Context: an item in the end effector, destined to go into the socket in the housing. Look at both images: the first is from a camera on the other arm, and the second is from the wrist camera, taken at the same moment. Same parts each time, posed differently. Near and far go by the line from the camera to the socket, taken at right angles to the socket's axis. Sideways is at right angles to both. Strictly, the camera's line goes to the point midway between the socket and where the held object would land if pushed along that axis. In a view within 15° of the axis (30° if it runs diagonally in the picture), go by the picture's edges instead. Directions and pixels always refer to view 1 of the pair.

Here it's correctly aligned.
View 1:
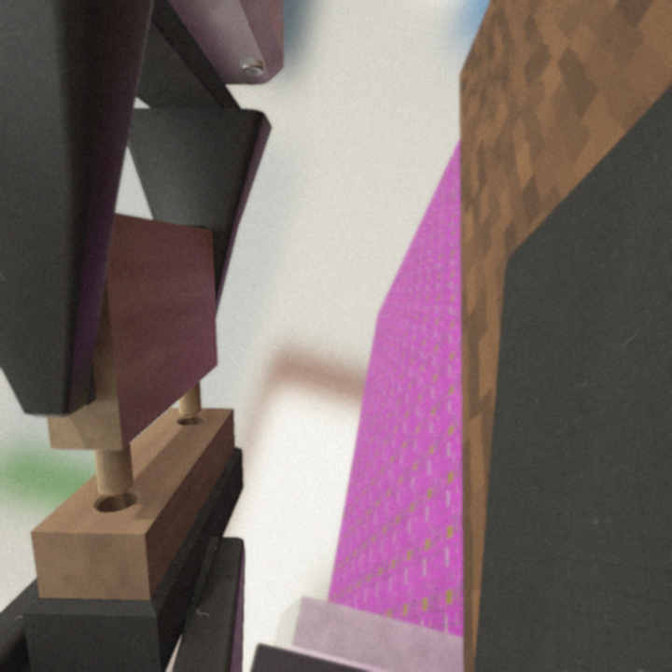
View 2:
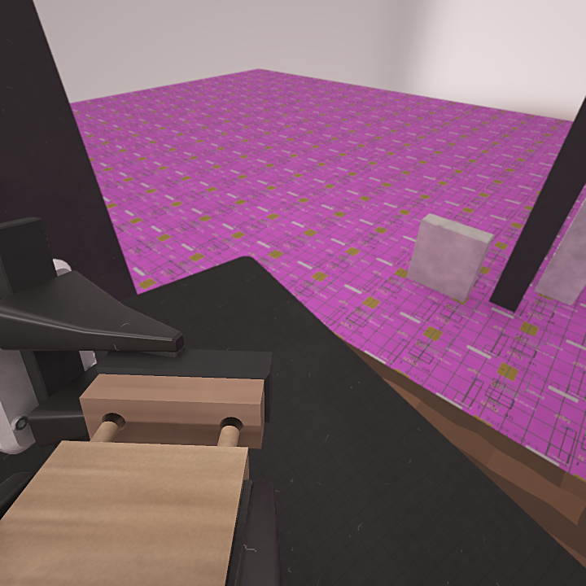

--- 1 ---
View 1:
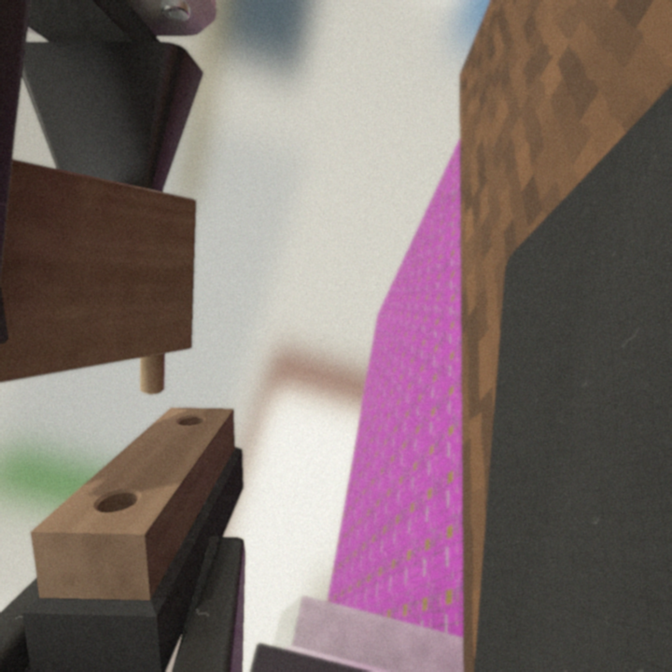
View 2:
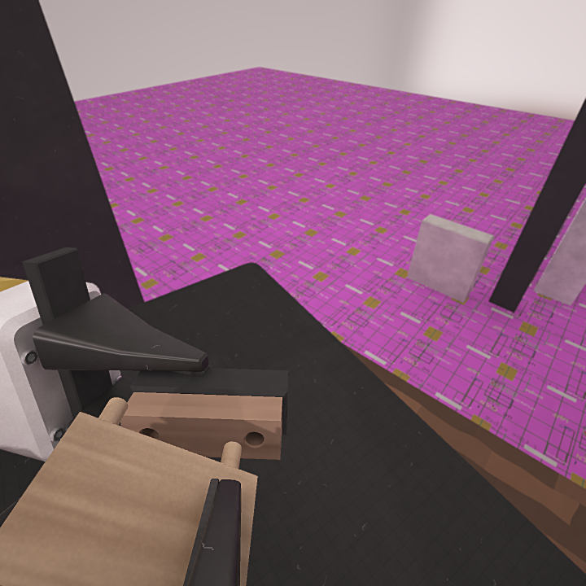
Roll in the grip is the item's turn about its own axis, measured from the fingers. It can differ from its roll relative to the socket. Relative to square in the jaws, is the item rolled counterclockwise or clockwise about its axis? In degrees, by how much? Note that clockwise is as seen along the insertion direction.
28 deg clockwise
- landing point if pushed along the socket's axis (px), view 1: (81, 457)

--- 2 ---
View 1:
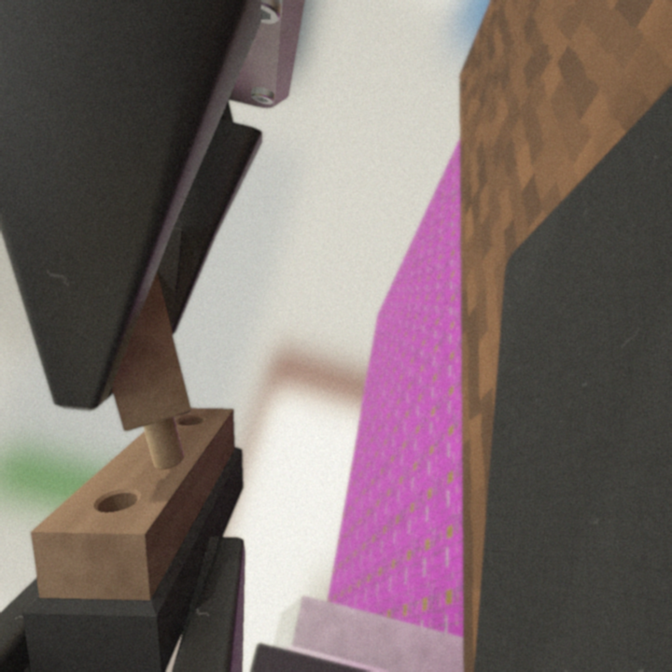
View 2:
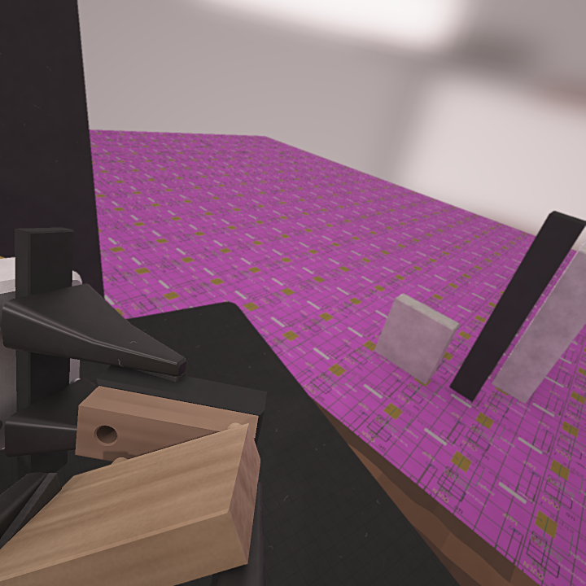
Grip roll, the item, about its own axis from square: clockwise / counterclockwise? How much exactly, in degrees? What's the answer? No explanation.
19 deg counterclockwise
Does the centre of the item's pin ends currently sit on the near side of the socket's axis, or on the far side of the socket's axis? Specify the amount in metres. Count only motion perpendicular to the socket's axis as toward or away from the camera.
0.005 m to the far side
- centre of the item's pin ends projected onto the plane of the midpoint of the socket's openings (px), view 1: (162, 441)

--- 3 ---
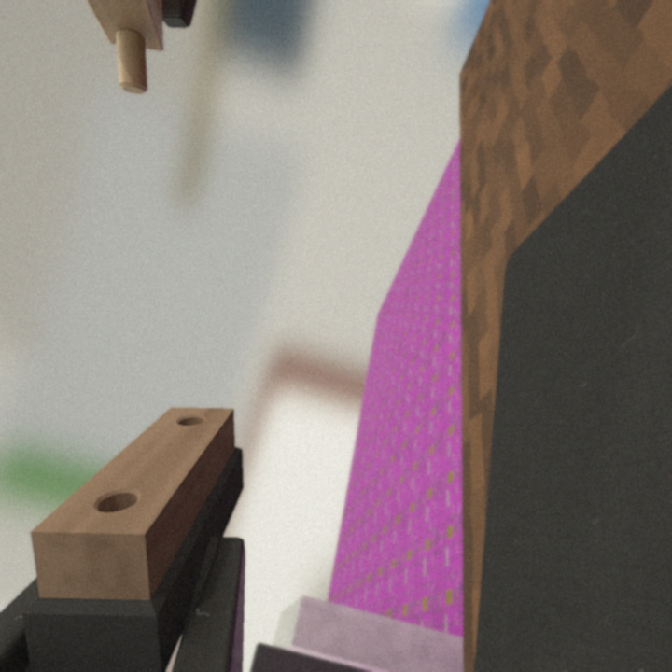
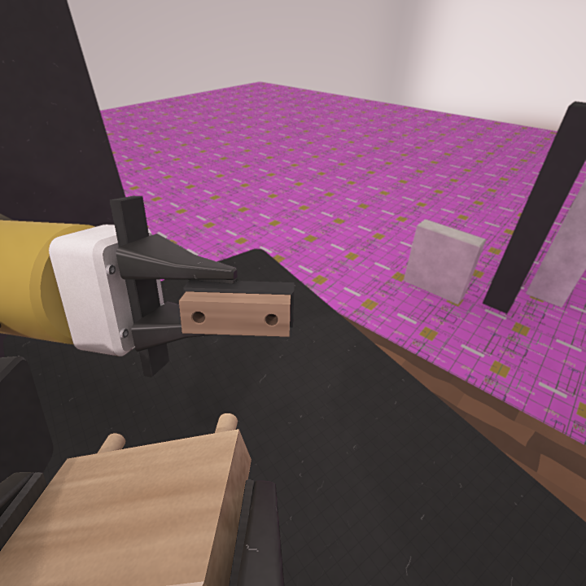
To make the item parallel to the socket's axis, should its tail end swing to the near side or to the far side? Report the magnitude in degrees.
1 deg to the far side
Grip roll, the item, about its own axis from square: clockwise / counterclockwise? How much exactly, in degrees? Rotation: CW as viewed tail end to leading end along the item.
16 deg counterclockwise
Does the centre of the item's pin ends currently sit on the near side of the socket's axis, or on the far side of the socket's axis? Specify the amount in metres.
0.005 m to the near side
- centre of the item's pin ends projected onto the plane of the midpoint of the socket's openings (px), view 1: (145, 466)
